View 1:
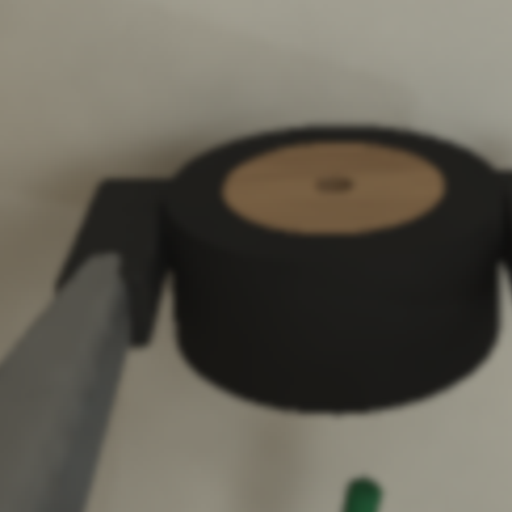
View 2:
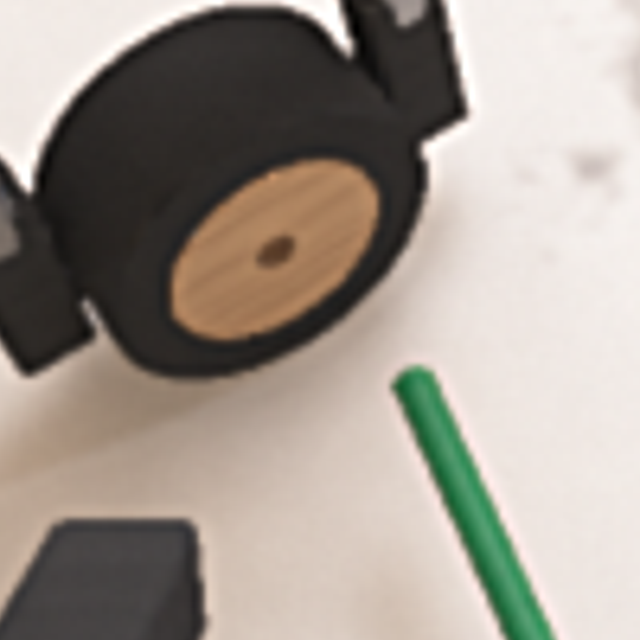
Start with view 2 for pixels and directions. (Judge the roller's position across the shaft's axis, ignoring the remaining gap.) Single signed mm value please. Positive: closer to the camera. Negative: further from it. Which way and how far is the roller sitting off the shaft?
-2.4
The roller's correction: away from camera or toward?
Toward the camera.
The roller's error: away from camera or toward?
Away from the camera.
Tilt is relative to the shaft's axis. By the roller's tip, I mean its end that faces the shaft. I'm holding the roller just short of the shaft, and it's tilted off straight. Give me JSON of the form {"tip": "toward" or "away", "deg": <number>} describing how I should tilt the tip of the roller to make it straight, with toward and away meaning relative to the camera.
{"tip": "away", "deg": 4}
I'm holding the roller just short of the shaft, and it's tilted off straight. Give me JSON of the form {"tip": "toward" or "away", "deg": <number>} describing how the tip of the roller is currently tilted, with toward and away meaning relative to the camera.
{"tip": "toward", "deg": 4}
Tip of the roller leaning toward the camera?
Yes
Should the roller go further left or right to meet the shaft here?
right
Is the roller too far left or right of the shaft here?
left
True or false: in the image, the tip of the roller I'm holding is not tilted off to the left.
True
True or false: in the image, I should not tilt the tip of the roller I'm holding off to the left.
False
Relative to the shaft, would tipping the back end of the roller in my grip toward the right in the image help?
Yes
